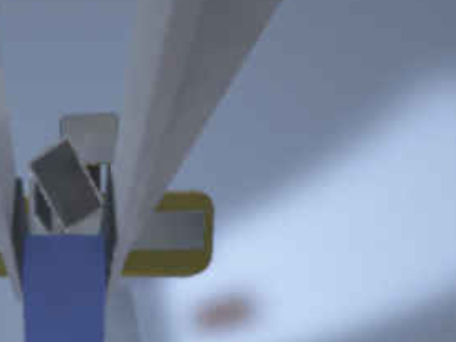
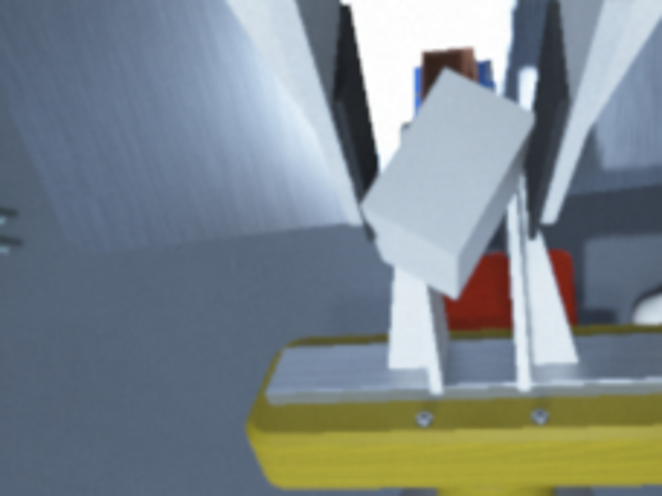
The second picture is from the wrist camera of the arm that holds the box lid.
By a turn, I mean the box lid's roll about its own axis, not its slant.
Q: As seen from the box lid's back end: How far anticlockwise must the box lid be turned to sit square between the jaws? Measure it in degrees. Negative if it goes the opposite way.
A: 29

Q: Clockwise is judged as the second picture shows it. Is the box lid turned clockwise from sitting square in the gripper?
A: Yes

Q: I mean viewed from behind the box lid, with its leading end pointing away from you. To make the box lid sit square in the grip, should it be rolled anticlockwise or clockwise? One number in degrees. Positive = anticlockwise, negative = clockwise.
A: 29
